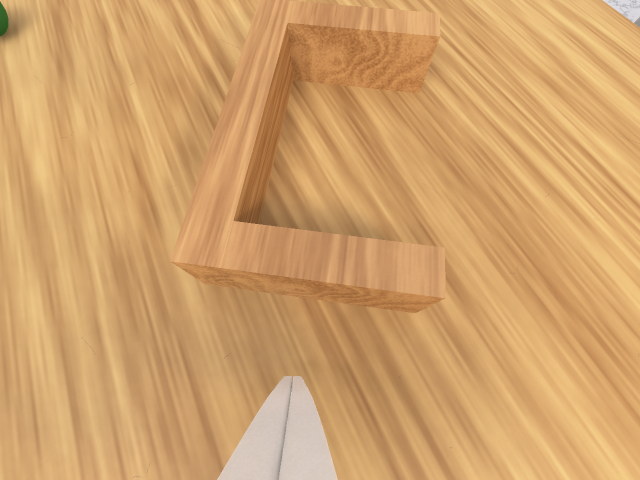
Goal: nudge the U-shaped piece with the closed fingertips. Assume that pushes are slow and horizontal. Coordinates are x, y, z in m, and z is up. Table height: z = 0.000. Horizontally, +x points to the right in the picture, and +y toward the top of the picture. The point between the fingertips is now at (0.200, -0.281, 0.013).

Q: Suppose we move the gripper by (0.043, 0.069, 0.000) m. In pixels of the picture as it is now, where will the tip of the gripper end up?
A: (393, 215)

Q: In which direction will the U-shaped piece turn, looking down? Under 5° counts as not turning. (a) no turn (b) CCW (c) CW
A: b

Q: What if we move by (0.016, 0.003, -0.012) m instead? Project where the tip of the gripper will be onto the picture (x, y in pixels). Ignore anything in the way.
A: (334, 371)
